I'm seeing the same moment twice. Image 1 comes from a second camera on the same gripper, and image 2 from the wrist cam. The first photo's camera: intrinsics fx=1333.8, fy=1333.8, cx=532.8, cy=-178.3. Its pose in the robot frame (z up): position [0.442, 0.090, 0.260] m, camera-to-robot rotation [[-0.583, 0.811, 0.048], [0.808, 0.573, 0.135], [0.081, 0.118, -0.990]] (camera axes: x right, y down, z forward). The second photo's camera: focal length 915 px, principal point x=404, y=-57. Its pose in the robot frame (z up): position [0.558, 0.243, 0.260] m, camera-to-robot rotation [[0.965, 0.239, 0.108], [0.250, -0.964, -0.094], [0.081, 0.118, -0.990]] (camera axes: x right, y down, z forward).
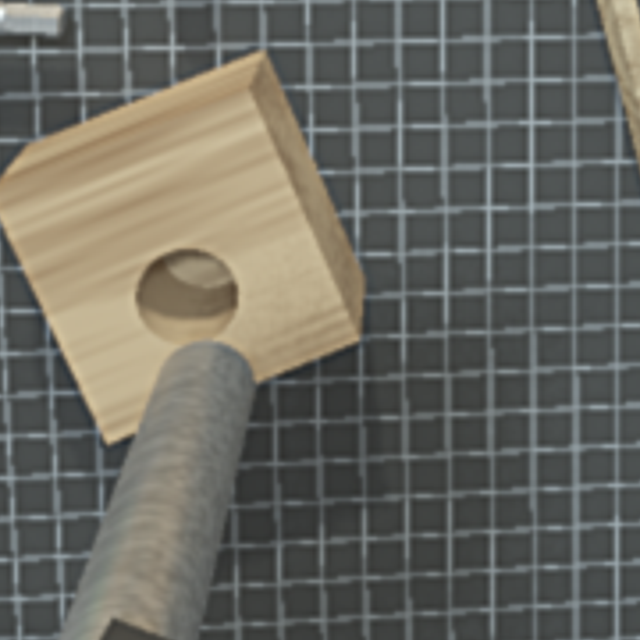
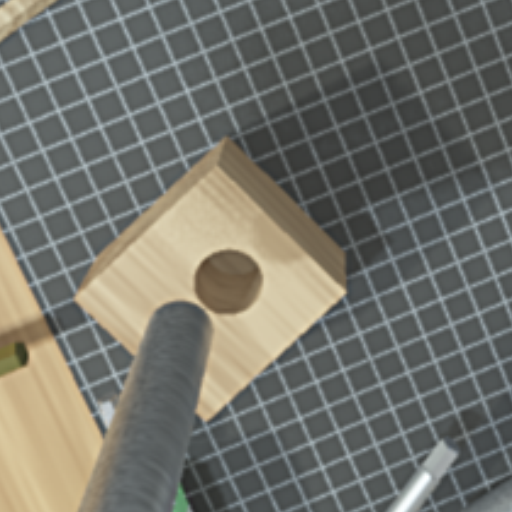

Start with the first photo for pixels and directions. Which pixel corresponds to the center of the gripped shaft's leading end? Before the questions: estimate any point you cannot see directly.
x=207, y=381

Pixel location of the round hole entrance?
x=187, y=297

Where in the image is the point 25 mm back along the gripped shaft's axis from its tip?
x=178, y=478

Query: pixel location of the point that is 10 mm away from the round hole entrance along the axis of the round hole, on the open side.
x=177, y=323

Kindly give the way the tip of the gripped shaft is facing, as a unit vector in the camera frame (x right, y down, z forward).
[-0.08, -0.12, 0.99]

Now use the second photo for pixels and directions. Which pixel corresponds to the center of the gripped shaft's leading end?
x=181, y=328

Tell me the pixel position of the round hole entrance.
x=228, y=282

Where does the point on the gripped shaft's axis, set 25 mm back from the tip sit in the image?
x=161, y=395

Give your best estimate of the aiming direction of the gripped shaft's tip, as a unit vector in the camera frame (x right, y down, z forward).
[-0.08, -0.12, 0.99]

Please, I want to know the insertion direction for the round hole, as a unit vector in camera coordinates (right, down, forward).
[-0.08, -0.12, 0.99]

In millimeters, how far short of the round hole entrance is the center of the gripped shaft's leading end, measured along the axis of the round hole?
35.8 mm

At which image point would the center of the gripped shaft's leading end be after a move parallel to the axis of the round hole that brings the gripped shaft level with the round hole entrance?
x=202, y=256

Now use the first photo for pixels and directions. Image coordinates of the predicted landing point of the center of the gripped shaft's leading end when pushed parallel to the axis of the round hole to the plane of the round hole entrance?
x=238, y=277

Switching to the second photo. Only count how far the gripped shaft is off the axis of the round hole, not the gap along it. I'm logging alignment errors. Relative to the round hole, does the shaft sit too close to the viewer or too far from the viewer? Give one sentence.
It sits too close to the viewer.

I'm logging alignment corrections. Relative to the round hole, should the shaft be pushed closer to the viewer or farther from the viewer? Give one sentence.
It should be pushed farther from the viewer.

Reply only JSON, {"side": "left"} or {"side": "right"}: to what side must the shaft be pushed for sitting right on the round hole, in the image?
{"side": "right"}

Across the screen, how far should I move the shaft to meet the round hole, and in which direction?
8.4 mm to the right
